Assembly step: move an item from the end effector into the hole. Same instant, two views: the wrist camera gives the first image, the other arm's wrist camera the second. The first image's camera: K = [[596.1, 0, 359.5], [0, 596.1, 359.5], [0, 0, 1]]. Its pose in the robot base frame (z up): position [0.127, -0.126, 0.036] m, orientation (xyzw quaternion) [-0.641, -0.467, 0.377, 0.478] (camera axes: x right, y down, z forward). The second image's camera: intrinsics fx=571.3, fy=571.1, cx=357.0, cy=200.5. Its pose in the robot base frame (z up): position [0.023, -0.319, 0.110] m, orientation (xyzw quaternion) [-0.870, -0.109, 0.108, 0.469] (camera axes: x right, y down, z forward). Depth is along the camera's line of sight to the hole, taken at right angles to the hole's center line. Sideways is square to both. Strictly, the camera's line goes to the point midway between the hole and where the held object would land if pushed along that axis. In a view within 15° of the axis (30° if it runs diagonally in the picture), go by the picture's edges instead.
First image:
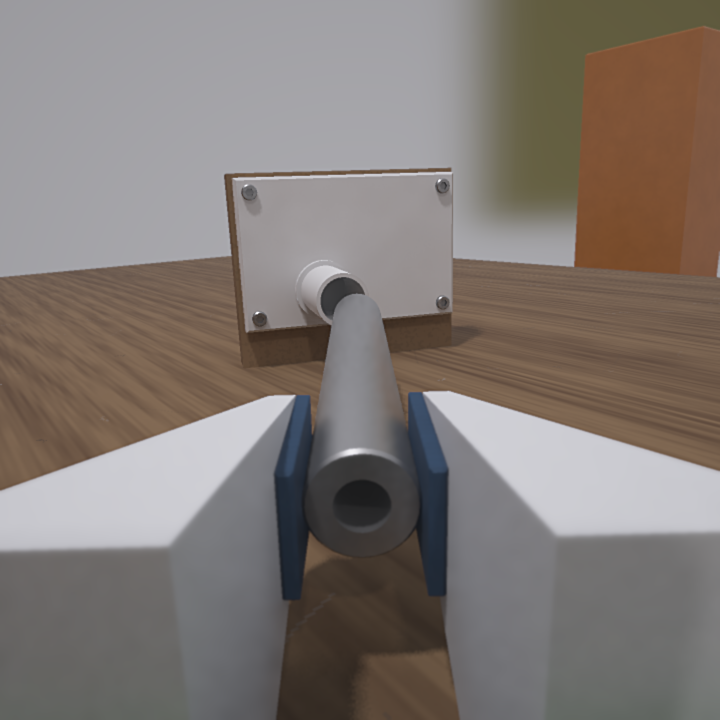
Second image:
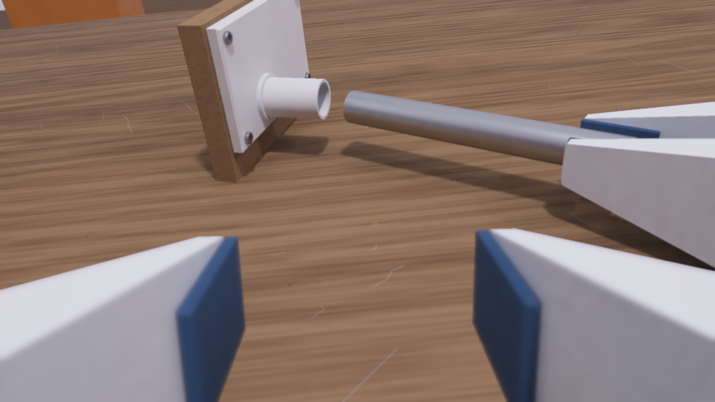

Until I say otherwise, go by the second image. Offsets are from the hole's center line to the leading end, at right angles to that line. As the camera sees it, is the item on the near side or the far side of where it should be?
the far side
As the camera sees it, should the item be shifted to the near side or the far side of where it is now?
the near side
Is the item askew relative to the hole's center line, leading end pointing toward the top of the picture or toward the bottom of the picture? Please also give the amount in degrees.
up, 6.6°
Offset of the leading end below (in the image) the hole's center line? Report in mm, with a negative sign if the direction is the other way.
3.0
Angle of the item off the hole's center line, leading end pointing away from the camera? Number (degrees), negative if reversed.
14.3
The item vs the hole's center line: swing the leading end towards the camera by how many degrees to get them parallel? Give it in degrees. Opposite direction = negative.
14.3
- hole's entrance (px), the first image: (343, 300)
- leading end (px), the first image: (357, 317)
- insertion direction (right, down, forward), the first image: [-0.28, -0.24, 0.93]
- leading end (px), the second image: (352, 106)
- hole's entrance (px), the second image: (323, 99)
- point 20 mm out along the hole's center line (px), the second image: (362, 100)
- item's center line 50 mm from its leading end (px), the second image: (445, 123)
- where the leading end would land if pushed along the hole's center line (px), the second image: (325, 105)
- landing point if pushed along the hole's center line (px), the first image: (346, 310)
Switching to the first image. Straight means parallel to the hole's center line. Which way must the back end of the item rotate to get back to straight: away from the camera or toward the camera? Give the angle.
Away from the camera, 12.9°
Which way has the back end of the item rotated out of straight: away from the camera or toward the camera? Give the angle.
Toward the camera, 12.9°
